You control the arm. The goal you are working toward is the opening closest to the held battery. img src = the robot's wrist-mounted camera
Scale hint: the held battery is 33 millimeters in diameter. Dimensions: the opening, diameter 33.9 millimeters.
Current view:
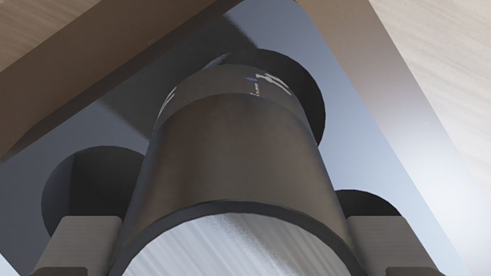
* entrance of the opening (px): (253, 120)
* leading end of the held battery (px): (231, 137)
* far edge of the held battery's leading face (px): (240, 205)
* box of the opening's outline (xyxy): [180, 48, 325, 186]
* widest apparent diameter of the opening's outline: 145 px
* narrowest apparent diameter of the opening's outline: 137 px
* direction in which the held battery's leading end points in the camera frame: [0.01, -0.33, 0.94]
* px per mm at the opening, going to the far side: 4.1
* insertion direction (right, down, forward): [0.00, -0.29, 0.96]
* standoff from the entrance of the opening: 11 mm
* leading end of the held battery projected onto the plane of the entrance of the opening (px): (230, 122)

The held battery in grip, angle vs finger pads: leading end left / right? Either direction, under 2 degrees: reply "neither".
neither

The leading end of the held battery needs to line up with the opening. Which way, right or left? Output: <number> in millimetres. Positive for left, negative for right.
-5

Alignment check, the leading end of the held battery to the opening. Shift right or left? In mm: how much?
right, 5 mm

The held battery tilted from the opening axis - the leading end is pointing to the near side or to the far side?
near side

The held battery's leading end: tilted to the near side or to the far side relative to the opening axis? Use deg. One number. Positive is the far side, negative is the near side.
-2

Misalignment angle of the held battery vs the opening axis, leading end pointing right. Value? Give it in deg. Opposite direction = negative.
1
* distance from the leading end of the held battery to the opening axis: 5 mm
